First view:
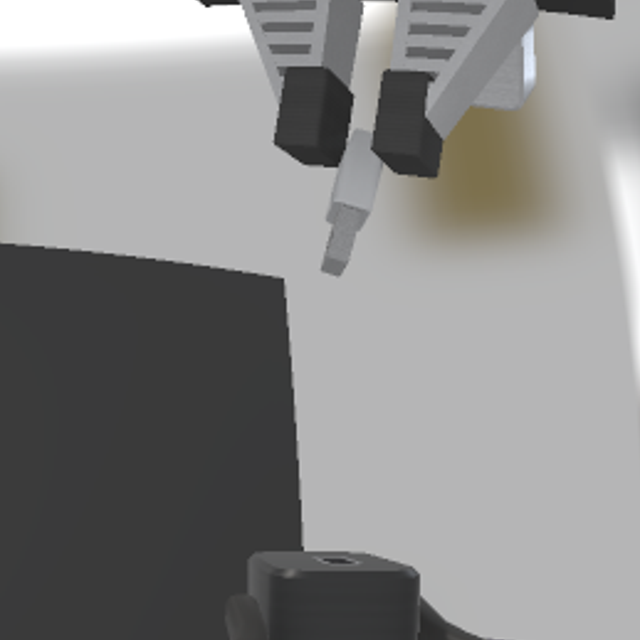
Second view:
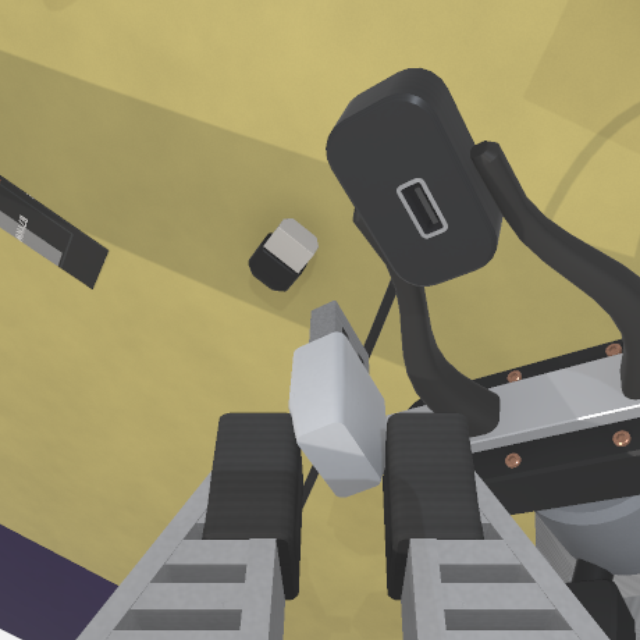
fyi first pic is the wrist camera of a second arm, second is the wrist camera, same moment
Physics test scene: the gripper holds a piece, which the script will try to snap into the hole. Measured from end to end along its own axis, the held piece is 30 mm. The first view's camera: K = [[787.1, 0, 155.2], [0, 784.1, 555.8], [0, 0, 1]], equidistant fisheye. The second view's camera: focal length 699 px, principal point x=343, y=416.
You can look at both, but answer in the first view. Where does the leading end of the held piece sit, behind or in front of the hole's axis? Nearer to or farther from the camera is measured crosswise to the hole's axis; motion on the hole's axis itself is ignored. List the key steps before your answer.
The first view: tip at x=333, y=267, hole at x=336, y=560
The second view: tip at x=340, y=333, hole at x=422, y=209
Let g be the gap along the axis, d the offset away from the first view's camera, and s the offset to the right in the first view
s ≈ -0.1 mm
In the first view it looks 61.1 mm out along the axis: 1.0 g + 0.08 d = 61.1
In the second view it looks 22.3 mm out along the axis: 0.5 g - 0.73 d - 0.46 s = 22.3
Solving: g = 60.2 mm, d = 10.8 mm
Answer: Behind
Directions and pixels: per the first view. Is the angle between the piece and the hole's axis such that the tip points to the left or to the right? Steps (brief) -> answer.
Tip at x=333, y=267
30 mm back along its center line: x=365, y=145
If it were straight, that would be at x=327, y=139
The difference has a component of 37.6 px to the right
At about 4.59 px/mm, that's 37.6 / 4.59 = 8.2 mm
Its rear end leans asin(8.2 / 30) = 16° that way, so its tip points to the left
Answer: Left
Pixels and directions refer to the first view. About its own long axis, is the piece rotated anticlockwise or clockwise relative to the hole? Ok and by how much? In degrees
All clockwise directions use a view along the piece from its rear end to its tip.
4° clockwise
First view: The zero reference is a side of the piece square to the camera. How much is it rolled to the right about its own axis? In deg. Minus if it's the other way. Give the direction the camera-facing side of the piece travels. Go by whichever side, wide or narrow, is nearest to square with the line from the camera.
+4
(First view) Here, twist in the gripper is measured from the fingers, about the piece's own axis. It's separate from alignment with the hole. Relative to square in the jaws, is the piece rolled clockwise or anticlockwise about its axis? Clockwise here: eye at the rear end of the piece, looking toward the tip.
Anticlockwise
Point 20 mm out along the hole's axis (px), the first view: x=337, y=456
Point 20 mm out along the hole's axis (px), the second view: x=406, y=255
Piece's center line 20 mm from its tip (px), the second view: x=340, y=410
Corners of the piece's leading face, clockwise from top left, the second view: x=310, y=310, x=335, y=298, x=369, y=355, x=345, y=365
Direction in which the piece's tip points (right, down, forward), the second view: [0.00, -0.63, 0.77]
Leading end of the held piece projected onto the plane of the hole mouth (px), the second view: x=410, y=165
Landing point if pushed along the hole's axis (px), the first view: x=336, y=556
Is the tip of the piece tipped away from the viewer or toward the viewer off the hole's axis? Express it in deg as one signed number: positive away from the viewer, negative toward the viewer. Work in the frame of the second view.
+10
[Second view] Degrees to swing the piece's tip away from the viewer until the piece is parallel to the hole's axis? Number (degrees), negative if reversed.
-10
